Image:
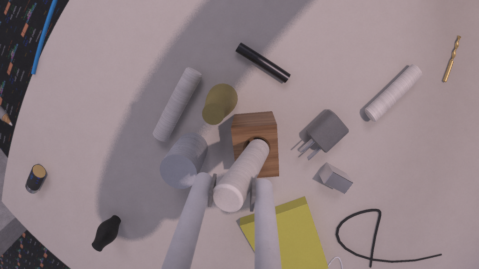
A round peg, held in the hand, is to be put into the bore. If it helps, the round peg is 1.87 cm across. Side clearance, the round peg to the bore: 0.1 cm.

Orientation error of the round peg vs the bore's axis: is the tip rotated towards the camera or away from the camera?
away
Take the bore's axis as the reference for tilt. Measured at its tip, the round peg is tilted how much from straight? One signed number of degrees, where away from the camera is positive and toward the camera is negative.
+2.8°
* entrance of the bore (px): (256, 148)
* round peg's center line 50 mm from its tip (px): (242, 174)
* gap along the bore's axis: 8.2 mm
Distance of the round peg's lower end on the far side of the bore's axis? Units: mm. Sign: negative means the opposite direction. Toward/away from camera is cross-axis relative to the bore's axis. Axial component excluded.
-3.1
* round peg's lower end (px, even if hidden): (258, 149)
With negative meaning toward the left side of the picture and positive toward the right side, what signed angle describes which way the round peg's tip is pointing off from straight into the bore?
+13.9°
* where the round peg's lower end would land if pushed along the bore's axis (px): (258, 145)
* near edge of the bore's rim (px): (256, 138)
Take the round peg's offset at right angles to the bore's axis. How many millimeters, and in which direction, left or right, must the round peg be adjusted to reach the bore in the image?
1.7 mm, left
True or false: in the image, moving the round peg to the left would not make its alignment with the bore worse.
True
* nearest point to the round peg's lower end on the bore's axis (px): (257, 152)
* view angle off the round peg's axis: 23.7°
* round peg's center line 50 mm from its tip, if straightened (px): (260, 177)
